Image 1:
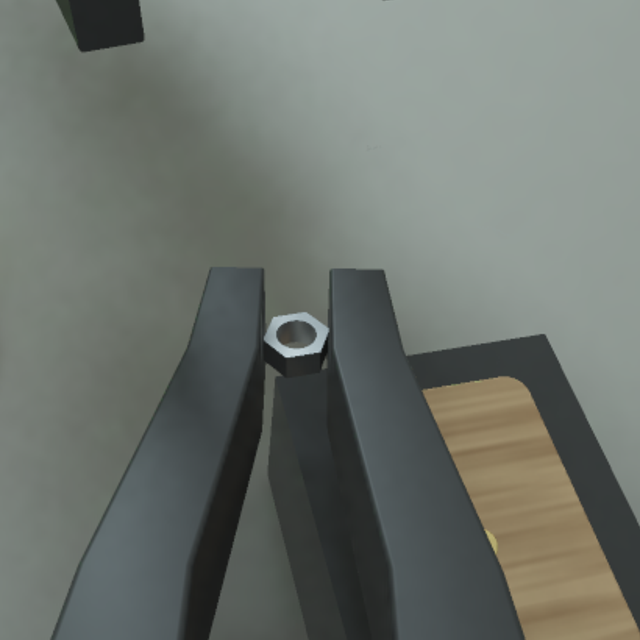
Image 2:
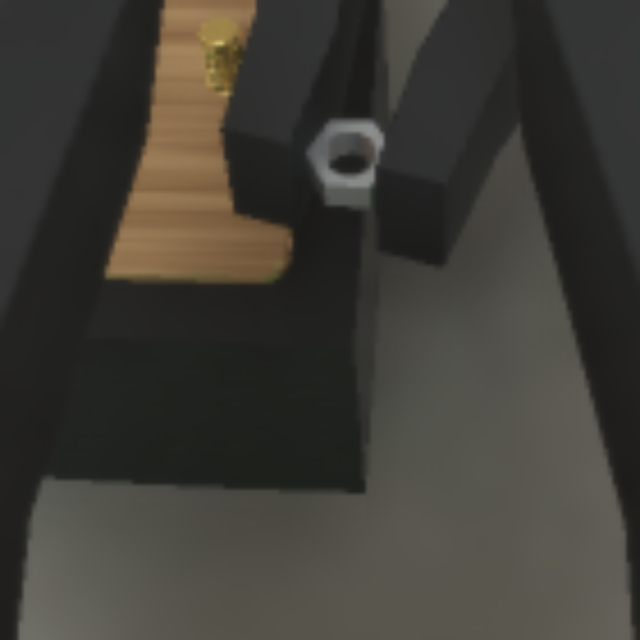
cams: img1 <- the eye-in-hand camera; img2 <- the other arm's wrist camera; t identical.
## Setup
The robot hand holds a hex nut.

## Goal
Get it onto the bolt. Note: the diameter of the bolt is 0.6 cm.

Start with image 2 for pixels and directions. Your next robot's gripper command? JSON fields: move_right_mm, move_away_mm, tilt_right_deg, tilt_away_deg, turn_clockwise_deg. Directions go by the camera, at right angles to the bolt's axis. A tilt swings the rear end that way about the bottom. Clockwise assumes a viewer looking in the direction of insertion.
{"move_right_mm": -15.6, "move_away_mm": 38.1, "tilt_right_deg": 0, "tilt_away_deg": 9, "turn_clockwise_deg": 0}
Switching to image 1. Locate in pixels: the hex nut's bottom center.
(296, 356)
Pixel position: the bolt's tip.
(480, 544)
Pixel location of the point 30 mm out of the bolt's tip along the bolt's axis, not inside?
(528, 444)
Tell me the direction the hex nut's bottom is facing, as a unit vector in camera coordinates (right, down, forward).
[0.00, 0.72, 0.70]
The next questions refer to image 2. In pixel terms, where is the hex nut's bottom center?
(351, 175)
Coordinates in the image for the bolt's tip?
(219, 30)
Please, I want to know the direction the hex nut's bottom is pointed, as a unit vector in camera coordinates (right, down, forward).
[0.04, 0.64, 0.77]
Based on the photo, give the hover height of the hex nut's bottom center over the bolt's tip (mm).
8 mm
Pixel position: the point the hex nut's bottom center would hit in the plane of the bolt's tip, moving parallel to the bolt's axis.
(354, 218)
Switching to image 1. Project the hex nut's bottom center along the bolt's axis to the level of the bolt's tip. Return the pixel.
(293, 385)
